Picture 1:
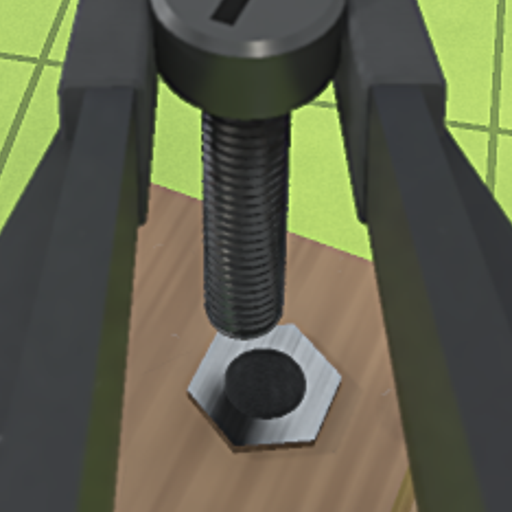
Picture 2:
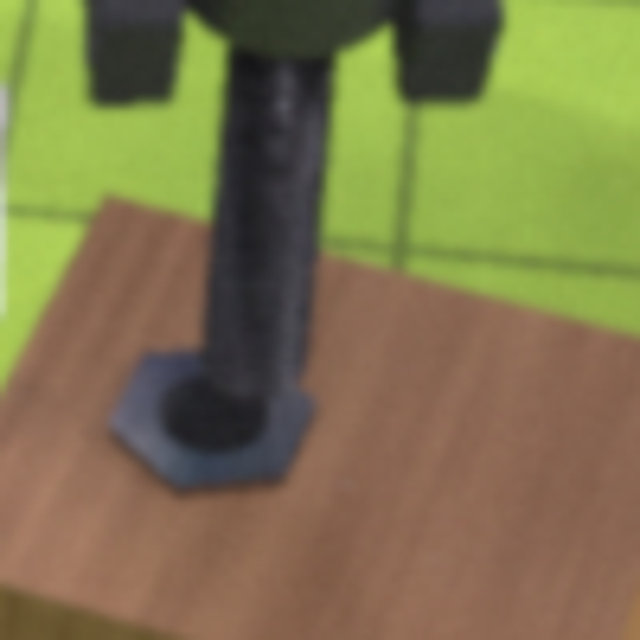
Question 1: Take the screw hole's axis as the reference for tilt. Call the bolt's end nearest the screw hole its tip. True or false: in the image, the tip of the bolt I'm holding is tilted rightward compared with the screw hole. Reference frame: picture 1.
True

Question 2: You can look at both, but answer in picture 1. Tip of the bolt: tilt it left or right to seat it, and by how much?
Left by 2°

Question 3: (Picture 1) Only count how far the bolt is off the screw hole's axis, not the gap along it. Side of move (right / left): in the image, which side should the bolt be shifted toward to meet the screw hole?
Right

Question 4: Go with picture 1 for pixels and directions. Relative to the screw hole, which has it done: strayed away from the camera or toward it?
away
